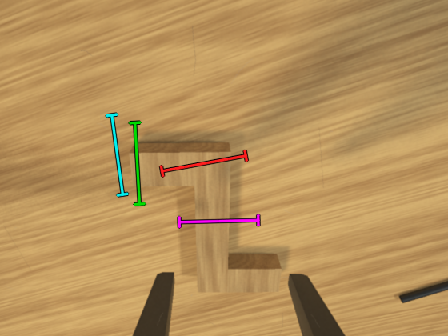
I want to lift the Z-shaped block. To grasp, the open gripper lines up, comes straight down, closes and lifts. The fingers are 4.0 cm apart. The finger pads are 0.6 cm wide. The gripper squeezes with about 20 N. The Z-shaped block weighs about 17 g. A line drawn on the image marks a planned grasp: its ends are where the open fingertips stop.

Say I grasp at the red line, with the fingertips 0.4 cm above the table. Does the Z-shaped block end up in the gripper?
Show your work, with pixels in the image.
Open fingertips: [162, 171] and [245, 155]
Way in: a finger hits the Z-shaped block at [158, 173].
Answer: No.
